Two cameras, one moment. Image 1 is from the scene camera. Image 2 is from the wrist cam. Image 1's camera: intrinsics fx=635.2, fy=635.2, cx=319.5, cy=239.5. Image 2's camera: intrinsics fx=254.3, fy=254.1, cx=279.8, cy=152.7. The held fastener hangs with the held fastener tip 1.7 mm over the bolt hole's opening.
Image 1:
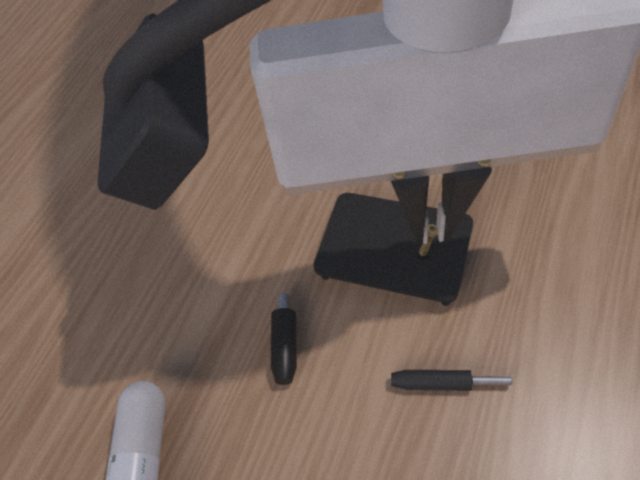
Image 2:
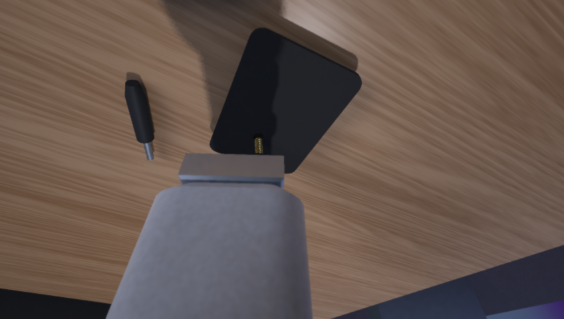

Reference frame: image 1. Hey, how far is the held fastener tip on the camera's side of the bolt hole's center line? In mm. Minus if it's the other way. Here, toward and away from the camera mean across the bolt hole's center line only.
0.0
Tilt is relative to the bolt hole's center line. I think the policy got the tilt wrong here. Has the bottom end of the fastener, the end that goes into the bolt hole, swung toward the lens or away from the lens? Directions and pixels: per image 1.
toward
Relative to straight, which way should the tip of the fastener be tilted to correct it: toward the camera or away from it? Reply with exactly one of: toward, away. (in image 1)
away
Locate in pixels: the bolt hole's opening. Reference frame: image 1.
(422, 254)
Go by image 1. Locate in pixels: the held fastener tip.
(422, 253)
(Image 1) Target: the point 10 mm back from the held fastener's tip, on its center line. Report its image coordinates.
(427, 239)
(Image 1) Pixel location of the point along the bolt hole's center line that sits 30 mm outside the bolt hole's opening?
(424, 220)
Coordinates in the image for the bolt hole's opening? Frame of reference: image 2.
(258, 137)
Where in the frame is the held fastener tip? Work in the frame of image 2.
(258, 139)
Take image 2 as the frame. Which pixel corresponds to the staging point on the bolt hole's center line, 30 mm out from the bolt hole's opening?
(253, 181)
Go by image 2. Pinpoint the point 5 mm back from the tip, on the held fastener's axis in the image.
(258, 147)
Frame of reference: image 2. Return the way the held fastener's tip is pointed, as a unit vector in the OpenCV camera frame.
[-0.08, -0.86, 0.50]
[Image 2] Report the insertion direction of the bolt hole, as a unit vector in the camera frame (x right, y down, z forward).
[0.02, -0.71, 0.70]
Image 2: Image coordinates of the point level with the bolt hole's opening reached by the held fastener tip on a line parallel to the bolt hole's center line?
(258, 137)
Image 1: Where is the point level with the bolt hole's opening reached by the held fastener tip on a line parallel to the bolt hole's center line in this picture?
(422, 254)
